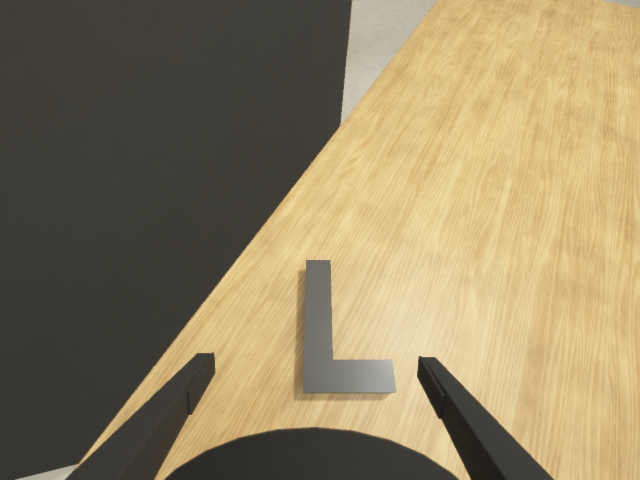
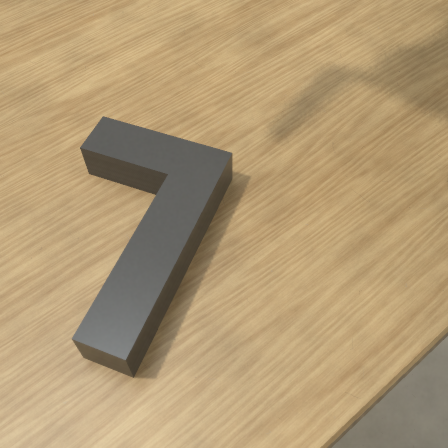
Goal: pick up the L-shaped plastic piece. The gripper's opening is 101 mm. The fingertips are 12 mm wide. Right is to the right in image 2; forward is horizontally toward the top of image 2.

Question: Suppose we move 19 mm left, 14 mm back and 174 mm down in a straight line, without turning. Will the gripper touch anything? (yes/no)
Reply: yes
